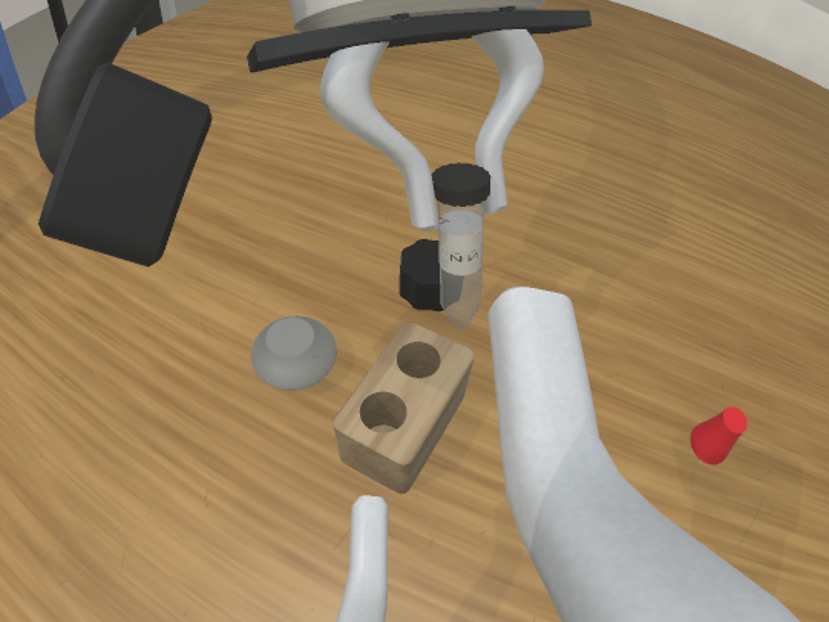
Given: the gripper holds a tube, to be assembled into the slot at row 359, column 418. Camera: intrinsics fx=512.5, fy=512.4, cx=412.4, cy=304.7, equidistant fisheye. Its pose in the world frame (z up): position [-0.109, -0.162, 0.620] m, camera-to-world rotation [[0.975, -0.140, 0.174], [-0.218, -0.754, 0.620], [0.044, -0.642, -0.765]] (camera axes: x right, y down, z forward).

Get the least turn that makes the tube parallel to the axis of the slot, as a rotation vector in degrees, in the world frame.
[8, 4, 0]
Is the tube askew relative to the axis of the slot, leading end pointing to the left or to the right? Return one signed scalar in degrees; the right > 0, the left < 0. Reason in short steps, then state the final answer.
Leading end at (460, 327)
50 mm back along its center line: (460, 222)
If it were straight, that would be at (477, 233)
The difference has a component of 17.9 px to the left
At about 3.03 px/mm, that's 17.9 / 3.03 = 5.9 mm
Its back end leans asin(5.9 / 50) = 7° that way, so its leading end points to the right
Answer: 7
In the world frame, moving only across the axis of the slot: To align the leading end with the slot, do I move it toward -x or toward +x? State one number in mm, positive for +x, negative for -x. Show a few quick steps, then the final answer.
Move to the right ≈ -14.9 mm, along [0.93, -0.36, 0.00]
Move further from the camera ≈ -7.2 mm, along [0.36, 0.93, 0.00]
x: -14.9 × 0.93 + -7.2 × 0.36 = -16.4 mm
Answer: -16.4
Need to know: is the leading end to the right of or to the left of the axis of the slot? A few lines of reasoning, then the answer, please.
Leading end at (460, 327), slot at (418, 359)
Gap along the axis ≈ 16.1 mm
Pushed straight in, it lands at (455, 350)
Its miss has a component of 35.7 px to the right
Scale that way ≈ 2.39 px/mm
Offset = 35.7 / 2.39 = 14.9 mm
Answer: Right
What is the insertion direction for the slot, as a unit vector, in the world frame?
[0.00, 0.00, -1.00]
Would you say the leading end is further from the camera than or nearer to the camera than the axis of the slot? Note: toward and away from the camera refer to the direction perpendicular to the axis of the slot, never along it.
Further
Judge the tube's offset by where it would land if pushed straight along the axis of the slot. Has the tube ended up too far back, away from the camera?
Yes
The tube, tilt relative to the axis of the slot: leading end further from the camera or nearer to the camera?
Nearer
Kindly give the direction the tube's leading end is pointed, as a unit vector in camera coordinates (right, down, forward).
[0.06, 0.73, 0.68]
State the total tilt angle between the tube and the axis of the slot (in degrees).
9
